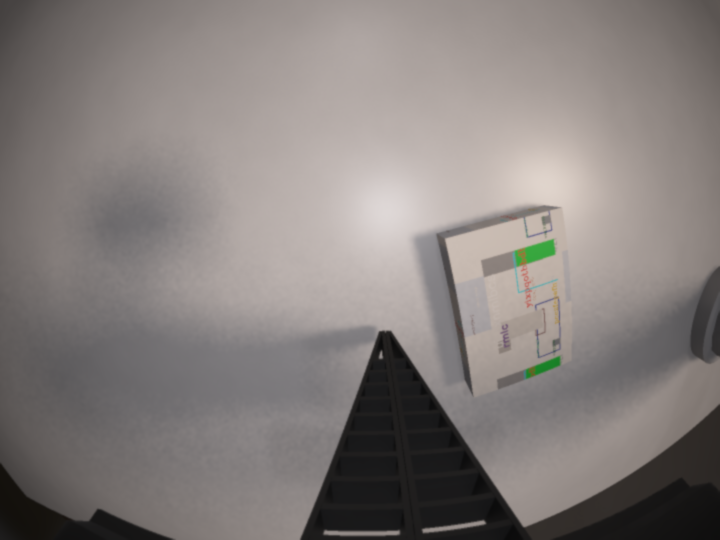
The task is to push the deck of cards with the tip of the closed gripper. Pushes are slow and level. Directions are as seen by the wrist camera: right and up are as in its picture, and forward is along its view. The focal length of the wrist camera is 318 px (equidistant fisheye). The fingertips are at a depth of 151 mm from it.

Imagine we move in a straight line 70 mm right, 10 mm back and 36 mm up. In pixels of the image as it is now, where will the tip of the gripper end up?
(526, 264)

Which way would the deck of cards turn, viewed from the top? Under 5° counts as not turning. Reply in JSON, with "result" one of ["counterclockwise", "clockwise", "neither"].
{"result": "clockwise"}
